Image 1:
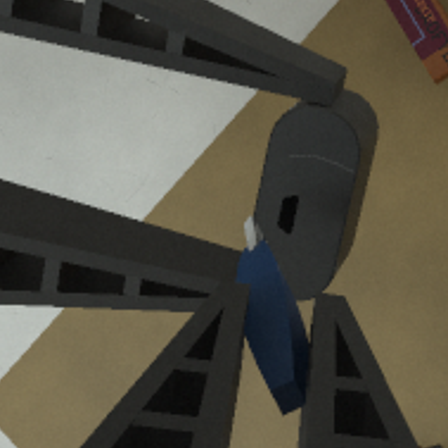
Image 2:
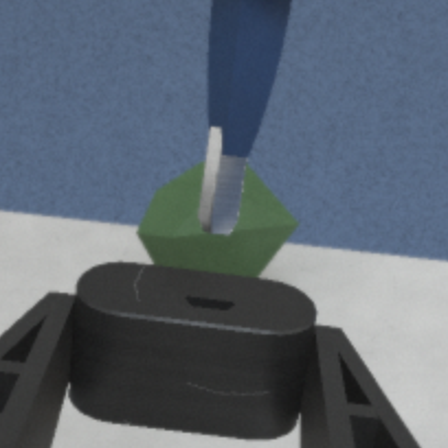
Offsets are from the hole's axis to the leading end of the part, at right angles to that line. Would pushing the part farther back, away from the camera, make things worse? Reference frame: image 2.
No

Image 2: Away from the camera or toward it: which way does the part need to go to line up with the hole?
away

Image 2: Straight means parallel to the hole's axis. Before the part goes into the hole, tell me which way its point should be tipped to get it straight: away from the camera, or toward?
Away

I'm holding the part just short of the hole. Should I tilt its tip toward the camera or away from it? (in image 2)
Away from the camera.

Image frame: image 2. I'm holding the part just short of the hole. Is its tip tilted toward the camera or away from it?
Toward the camera.
